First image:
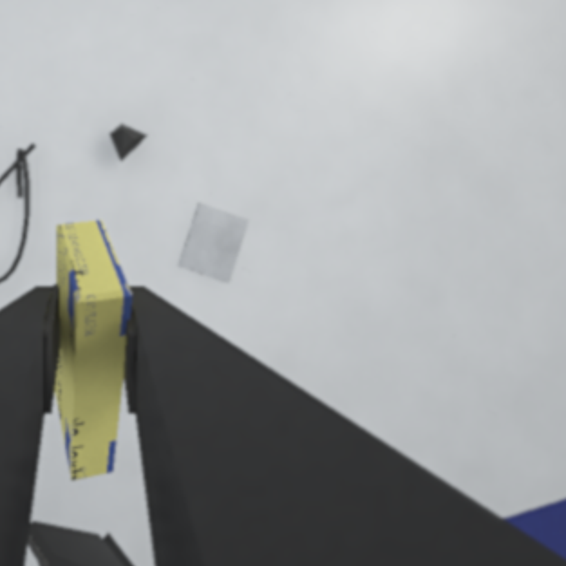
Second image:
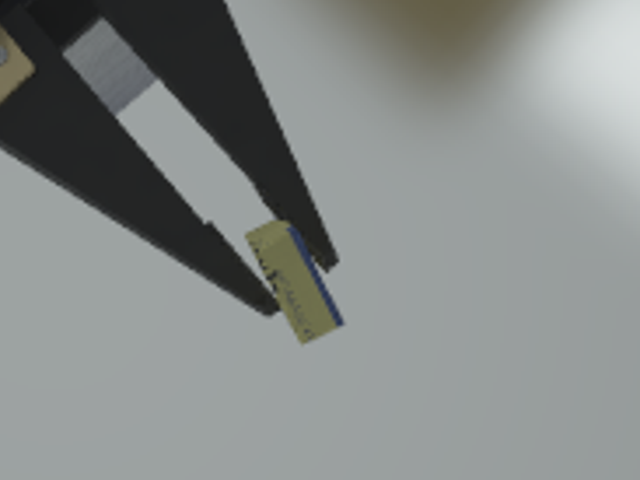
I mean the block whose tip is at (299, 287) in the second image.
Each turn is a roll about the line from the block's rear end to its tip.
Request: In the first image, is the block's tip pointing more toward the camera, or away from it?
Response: Away

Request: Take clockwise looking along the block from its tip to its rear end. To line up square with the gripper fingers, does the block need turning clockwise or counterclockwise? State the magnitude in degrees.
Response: 13° counterclockwise

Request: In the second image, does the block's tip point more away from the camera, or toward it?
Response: Toward
